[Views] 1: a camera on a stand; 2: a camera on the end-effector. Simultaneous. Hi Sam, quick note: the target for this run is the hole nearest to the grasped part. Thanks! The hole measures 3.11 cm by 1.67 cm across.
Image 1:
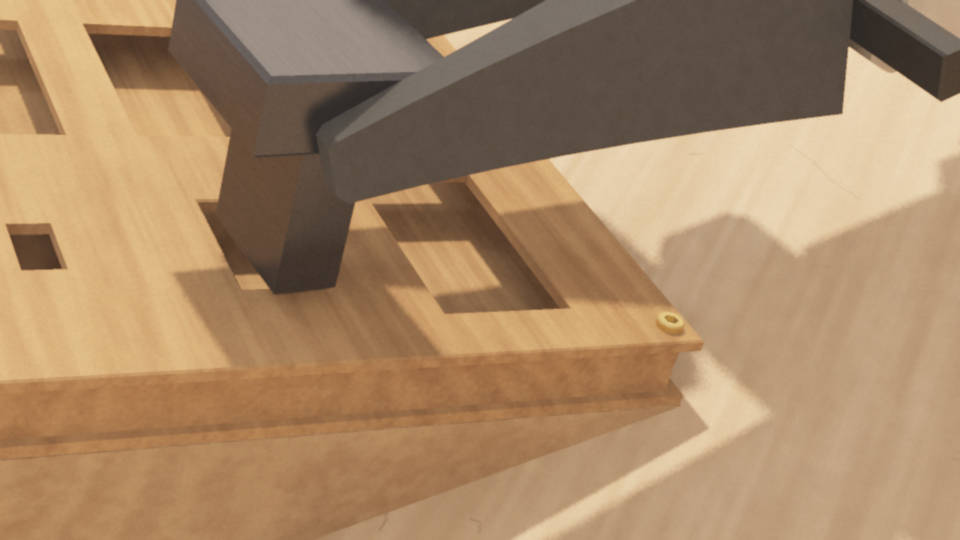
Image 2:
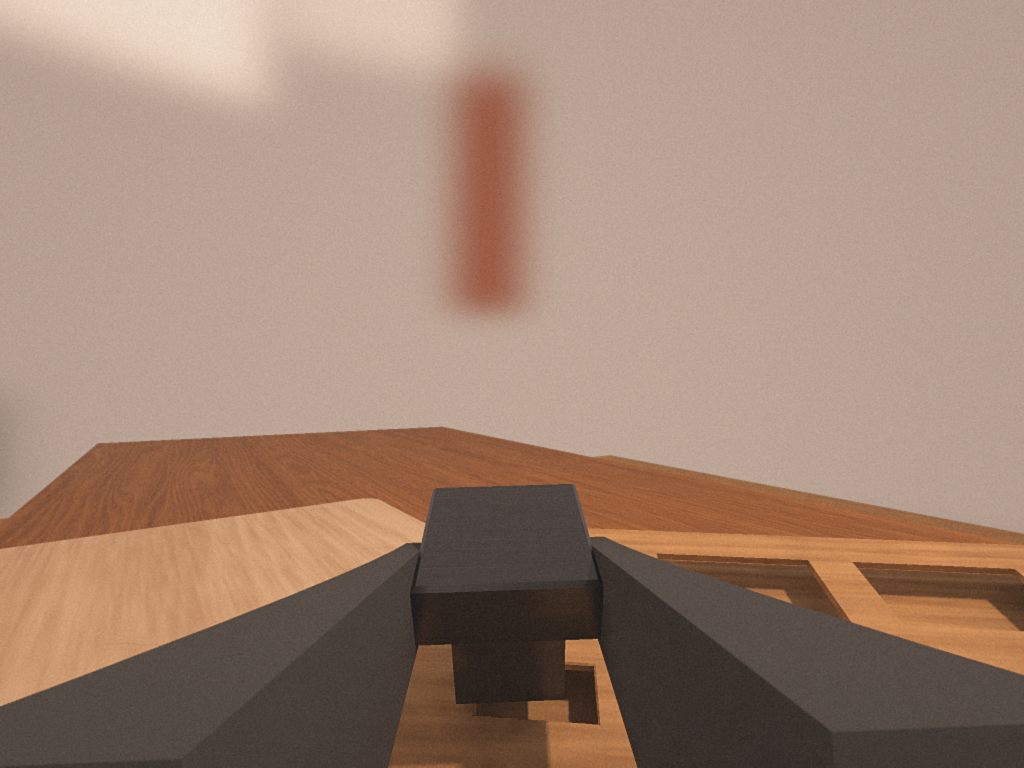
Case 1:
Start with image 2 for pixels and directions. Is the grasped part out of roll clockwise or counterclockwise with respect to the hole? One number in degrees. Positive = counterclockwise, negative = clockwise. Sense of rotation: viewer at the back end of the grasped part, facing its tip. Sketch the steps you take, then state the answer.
Across its tip, its midline runs from [462, 684] to [556, 680]
Matched to the hole, that would run from [463, 679] to [556, 685]
So it's rolled about 7° counterclockwise
=> 7
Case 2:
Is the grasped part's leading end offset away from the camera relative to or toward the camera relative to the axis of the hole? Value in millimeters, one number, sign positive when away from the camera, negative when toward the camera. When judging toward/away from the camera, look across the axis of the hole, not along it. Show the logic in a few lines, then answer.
Image 2: tip at [509, 682], hole at [536, 688]
Image 1: tip at [273, 255], hole at [260, 241]
Let g be the gap along the axis, d the offset away from image 2's camera, and s the offset to the right in image 2
s ≈ -7.2 mm
In image 2 it looks 1.1 mm out along the axis: 0.63 g + 0.78 d + 0.03 s = 1.1
In image 1 it looks -2.1 mm out along the axis: 0.85 g - 0.25 d + 0.46 s = -2.1
Solving: g = 1.6 mm, d = 0.4 mm
=> 0.4
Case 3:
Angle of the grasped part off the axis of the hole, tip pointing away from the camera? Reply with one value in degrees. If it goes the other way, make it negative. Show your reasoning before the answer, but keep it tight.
If it were straight, the grasped part would be seen about 39° from end-on
It's seen about 39° from end-on
Its back end leans 39 - 39 = 0°
=> 0
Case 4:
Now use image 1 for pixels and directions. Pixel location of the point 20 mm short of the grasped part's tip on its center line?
[292, 166]
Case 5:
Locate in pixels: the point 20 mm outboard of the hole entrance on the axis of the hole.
[278, 153]
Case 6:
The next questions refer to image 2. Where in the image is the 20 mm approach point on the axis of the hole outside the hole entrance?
[536, 630]
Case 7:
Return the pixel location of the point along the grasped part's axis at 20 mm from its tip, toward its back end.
[508, 624]
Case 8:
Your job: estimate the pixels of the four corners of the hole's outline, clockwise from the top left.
[483, 657], [594, 665], [598, 723], [473, 714]
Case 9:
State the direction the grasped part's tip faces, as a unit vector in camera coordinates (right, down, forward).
[0.02, 0.94, 0.34]
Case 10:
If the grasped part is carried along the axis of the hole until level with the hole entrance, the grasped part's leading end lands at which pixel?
[509, 686]
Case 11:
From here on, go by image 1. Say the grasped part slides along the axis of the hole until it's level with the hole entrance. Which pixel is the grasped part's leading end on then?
[271, 262]
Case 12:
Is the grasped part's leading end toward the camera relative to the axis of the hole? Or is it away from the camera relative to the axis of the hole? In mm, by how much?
6.6 mm toward
